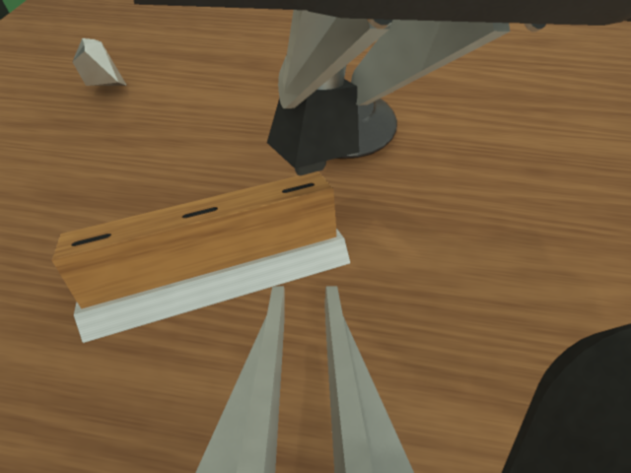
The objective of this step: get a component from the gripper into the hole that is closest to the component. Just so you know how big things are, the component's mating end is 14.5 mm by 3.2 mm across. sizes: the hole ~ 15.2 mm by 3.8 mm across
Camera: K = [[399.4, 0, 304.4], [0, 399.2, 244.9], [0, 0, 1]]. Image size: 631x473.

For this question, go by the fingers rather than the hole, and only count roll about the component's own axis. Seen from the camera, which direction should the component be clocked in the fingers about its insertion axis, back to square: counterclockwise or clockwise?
clockwise
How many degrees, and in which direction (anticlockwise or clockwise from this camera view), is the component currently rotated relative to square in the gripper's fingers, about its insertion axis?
15°, anticlockwise
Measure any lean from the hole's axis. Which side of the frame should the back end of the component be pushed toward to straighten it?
Left
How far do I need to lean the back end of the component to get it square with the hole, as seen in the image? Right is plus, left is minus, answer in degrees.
-11°
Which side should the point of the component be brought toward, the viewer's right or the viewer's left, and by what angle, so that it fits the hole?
The viewer's right, 11°
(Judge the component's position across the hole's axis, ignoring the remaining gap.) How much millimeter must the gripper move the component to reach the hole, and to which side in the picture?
6 mm to the left
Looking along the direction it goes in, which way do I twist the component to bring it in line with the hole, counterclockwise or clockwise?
Twist it 15° clockwise.
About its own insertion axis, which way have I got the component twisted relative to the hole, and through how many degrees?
Counterclockwise, through 15 degrees.
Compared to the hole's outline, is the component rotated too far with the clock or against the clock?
against
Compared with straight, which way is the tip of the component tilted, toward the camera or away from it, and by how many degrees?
Away from the camera, 7°
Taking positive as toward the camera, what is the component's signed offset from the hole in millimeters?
+8 mm
